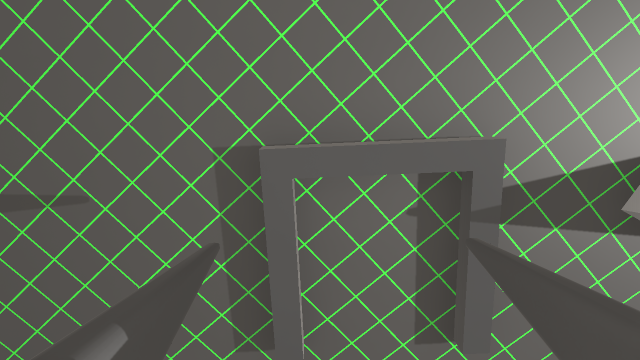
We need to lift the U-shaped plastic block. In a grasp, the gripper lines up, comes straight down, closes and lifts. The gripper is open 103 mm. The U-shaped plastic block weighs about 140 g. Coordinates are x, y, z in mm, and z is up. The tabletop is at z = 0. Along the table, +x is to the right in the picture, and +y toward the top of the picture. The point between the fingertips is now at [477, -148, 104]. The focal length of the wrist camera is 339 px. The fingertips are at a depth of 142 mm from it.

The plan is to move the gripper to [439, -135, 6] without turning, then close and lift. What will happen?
A finger hits the U-shaped plastic block on the way in.

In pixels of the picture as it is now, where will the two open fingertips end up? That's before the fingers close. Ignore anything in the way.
[202, 171] and [352, 168]

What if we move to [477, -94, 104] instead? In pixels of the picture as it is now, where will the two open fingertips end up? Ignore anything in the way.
[210, 116] and [478, 111]

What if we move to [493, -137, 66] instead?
[270, 196] and [467, 193]
